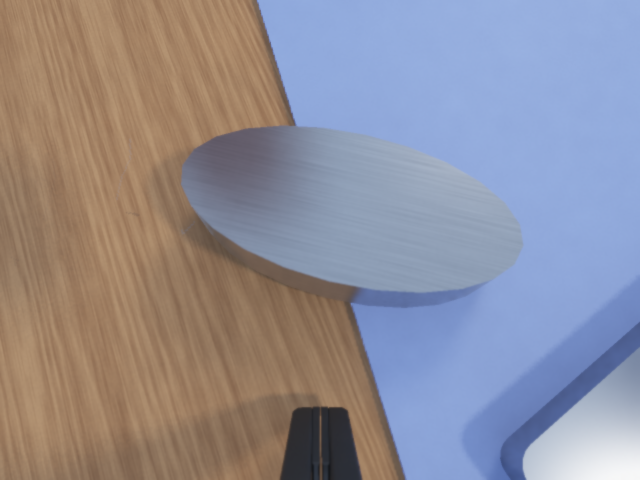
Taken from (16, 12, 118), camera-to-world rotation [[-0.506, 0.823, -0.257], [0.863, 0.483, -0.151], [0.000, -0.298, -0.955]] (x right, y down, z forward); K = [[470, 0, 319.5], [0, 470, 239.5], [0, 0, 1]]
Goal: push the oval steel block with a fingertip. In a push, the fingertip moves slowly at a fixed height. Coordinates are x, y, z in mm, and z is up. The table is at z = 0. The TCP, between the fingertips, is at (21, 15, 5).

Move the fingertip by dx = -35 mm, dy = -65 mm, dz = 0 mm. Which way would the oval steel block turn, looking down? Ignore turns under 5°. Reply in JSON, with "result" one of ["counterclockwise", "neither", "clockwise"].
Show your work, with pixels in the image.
The push goes from (320, 413) to (176, 161).
In the image, it goes mostly up.
The center of mass is at (345, 219). Projected to the push's height, it's at (344, 226).
The push's line passes left of the center of mass.
Pushing up, left of the center of mass, turns it clockwise.
Answer: {"result": "clockwise"}
